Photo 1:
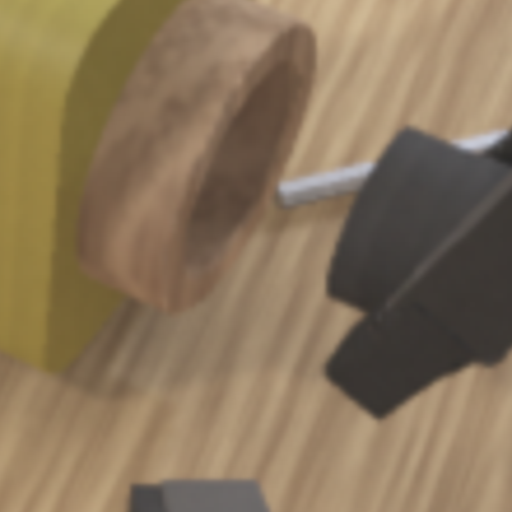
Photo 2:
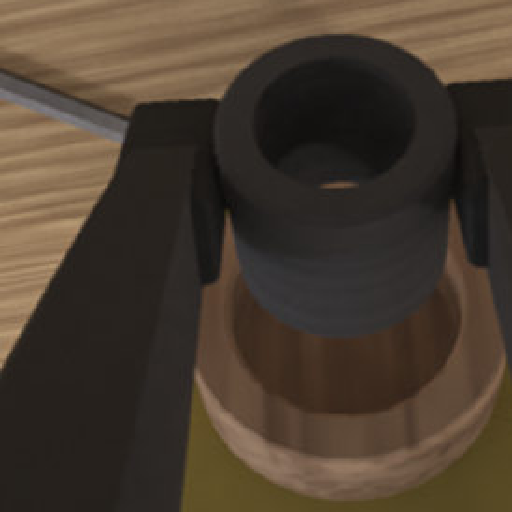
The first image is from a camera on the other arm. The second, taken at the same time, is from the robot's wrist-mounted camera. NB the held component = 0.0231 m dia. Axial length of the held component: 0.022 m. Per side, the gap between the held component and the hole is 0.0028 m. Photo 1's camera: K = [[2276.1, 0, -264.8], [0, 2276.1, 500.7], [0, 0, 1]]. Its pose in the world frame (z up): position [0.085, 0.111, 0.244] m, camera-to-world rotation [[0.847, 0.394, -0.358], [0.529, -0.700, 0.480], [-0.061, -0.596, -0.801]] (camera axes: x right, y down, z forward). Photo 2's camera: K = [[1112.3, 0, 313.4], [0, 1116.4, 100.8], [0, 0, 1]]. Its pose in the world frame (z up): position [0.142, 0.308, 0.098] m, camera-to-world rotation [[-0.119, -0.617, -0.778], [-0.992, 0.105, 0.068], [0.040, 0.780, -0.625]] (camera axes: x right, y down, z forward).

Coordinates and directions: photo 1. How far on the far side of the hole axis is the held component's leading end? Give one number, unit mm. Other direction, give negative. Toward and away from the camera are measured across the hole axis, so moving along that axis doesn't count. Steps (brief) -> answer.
Photo 1: leading end at [370, 213], hole at [242, 171]
Photo 2: leading end at [342, 241], hole at [345, 301]
Let g be the gap along the axis, d the offset away from photo 1's camera, and s the offset downward in photo 1
s ≈ -1.5 mm
In photo 1 it looks 16.5 mm out along the axis: 0.97 g + 0.26 d = 16.5
In photo 2 it looks 0.0 mm across the axis (right is positive): -0.69 d + 0.73 s = 0.0
Solving: g = 17.4 mm, d = -1.6 mm
Answer: -1.6
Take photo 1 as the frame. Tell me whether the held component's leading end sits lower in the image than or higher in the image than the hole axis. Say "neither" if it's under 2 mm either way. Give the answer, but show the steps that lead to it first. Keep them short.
Leading end at [370, 213], hole at [242, 171]
Gap along the axis ≈ 17.6 mm
Pushed straight in, it lands at [243, 159]
Its miss has a component of 11.7 px up in the image
Scale that way ≈ 8.01 px/mm
Offset = 11.7 / 8.01 = 1.5 mm
Answer: neither
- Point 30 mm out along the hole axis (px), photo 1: [460, 264]
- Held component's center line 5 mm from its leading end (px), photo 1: [407, 228]
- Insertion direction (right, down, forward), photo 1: [-0.81, -0.44, 0.39]
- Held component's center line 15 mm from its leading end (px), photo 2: [336, 161]
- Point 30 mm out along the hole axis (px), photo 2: [336, 159]
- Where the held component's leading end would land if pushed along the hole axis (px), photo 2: [347, 317]
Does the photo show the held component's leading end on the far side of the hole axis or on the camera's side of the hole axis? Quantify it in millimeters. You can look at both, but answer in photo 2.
2.2 mm to the camera's side
